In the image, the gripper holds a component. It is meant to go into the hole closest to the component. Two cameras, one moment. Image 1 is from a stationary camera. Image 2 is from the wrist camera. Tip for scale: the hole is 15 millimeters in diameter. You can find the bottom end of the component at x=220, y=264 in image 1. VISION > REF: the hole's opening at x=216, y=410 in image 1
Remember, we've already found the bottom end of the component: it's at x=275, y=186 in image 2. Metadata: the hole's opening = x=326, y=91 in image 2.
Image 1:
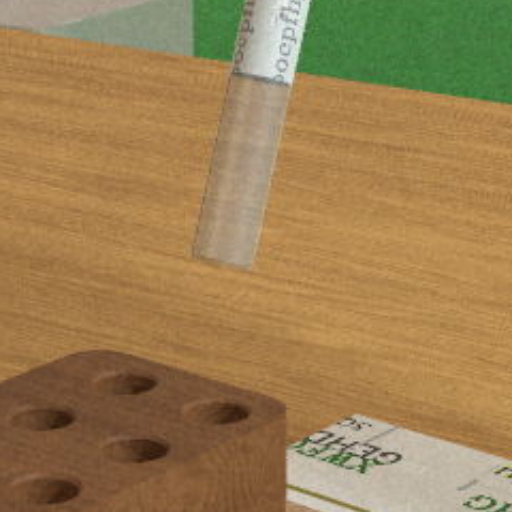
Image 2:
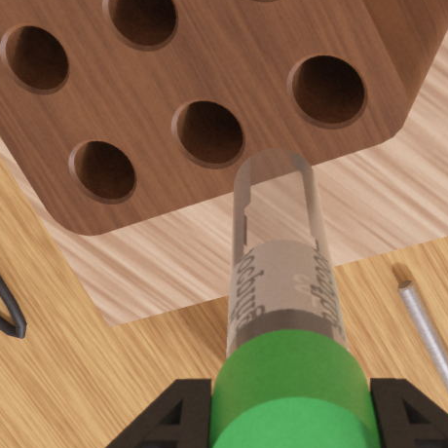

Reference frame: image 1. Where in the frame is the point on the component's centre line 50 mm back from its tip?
x=266, y=51
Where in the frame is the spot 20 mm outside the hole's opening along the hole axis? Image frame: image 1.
x=216, y=331
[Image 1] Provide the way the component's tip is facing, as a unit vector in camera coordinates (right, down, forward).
[-0.21, 0.98, 0.03]
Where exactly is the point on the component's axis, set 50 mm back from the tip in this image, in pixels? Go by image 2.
x=284, y=309
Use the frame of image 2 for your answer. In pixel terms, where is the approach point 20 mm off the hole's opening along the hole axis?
x=298, y=137
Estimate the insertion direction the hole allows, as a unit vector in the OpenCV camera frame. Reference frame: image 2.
[0.31, -0.49, 0.81]
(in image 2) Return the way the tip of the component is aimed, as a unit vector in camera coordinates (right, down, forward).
[-0.01, -0.32, 0.95]
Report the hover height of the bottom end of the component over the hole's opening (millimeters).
36.4 mm
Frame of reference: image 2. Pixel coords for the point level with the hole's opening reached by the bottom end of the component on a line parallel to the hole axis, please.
x=330, y=96
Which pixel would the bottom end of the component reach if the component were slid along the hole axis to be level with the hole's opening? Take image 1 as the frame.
x=221, y=411
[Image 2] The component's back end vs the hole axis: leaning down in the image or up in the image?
Up
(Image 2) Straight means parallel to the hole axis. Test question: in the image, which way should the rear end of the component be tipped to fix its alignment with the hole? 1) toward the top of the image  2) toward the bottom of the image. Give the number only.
2
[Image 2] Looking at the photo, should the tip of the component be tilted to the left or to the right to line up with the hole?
To the right.
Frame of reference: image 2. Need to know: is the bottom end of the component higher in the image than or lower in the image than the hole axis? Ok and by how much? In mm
Lower, 1.0 mm
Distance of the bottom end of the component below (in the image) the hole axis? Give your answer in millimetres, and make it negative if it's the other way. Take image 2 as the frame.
1.0
